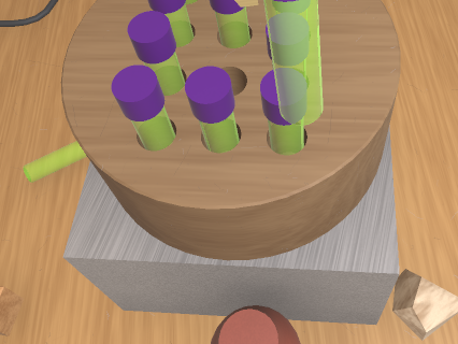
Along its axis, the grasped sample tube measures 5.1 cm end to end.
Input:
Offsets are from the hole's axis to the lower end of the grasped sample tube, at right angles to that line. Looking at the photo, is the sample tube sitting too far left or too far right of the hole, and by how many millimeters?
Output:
Too far right, 20 mm
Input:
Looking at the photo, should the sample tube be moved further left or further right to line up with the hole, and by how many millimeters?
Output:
Further left, 20 mm
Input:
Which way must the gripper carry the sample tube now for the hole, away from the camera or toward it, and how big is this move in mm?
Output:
Away from the camera, 40 mm.
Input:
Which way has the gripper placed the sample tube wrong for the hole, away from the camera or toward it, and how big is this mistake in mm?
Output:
Toward the camera, 40 mm.
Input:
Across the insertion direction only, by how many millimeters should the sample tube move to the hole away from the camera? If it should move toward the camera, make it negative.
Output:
+40 mm
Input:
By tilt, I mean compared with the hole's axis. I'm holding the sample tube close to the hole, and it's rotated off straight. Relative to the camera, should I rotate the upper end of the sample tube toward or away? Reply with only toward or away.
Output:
toward
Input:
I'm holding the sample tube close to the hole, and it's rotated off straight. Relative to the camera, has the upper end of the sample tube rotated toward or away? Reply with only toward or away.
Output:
away
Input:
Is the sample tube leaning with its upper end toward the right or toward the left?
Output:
Its upper end is leaning toward the left.
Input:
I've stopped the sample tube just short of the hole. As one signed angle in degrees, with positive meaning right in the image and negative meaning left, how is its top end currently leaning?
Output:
-2°
